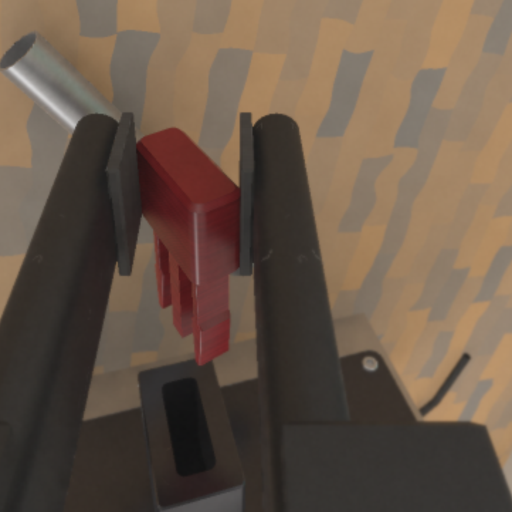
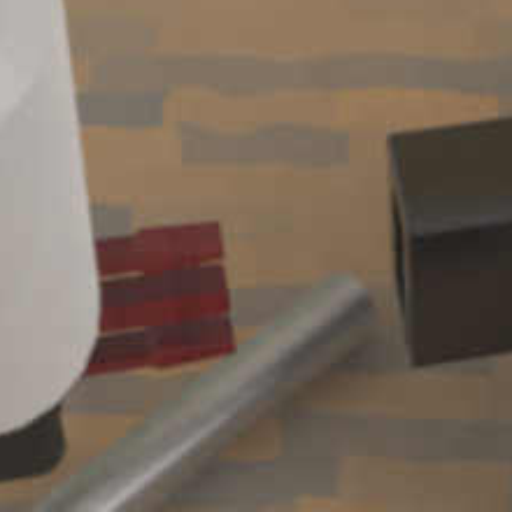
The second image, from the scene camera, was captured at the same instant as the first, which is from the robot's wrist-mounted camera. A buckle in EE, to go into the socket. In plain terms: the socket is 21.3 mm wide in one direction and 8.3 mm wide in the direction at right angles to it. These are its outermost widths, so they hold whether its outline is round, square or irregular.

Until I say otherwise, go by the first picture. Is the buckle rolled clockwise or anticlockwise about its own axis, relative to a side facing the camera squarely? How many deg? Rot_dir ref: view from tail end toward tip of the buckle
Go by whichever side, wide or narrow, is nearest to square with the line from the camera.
anticlockwise, 27°

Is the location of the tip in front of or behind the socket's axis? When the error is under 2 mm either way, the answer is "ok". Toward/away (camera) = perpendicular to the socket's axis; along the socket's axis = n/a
behind

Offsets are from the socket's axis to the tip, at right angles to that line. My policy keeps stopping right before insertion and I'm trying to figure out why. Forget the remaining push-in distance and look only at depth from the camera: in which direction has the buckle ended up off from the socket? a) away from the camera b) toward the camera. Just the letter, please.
a

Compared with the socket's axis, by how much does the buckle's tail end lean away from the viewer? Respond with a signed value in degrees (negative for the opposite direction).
0

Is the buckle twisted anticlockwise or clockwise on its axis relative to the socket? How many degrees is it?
anticlockwise, 17°

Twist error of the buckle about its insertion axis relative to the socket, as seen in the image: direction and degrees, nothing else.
counterclockwise 17°

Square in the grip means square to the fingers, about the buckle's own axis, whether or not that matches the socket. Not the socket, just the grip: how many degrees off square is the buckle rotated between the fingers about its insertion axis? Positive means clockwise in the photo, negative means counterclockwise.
-32°

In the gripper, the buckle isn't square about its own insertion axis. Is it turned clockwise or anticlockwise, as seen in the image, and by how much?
anticlockwise, 32°
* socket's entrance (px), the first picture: (187, 423)
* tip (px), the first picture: (192, 325)
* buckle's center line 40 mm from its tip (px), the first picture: (185, 169)
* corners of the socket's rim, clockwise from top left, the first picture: (160, 384), (195, 375), (217, 467), (177, 478)
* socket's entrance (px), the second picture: (399, 253)
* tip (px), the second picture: (227, 287)
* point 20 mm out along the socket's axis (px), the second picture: (253, 275)
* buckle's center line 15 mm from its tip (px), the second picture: (118, 304)
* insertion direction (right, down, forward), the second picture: [0.98, -0.13, 0.15]
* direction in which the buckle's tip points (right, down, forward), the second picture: [0.98, -0.13, 0.15]
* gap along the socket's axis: 23 mm
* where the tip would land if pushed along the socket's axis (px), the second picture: (396, 261)
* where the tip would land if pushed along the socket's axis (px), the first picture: (195, 396)
